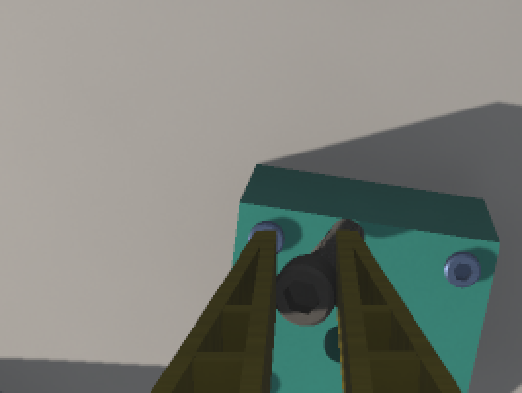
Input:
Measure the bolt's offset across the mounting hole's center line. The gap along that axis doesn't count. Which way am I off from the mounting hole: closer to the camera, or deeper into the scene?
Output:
Closer to the camera.
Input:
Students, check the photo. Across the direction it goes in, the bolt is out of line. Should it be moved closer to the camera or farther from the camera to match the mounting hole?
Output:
Farther
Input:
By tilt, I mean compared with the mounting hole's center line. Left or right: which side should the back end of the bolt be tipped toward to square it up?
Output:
Right
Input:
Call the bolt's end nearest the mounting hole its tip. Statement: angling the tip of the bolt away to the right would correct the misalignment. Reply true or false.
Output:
false
